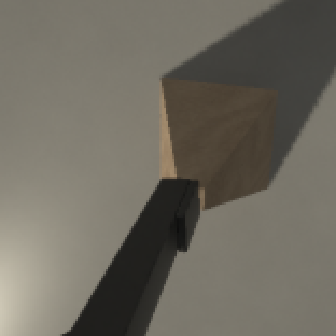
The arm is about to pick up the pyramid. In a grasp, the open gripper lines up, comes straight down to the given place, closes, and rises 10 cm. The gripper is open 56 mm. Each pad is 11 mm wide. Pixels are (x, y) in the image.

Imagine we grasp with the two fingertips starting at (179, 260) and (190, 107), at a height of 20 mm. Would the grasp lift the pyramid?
Yes
